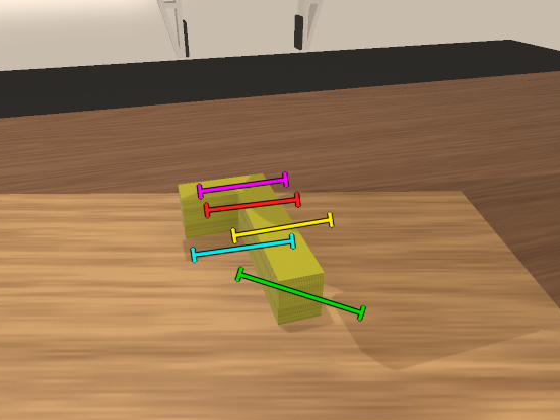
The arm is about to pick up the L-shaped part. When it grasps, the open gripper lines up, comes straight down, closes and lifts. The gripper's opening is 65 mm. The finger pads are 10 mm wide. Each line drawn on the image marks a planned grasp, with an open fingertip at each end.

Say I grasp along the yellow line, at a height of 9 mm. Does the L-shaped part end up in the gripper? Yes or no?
Yes
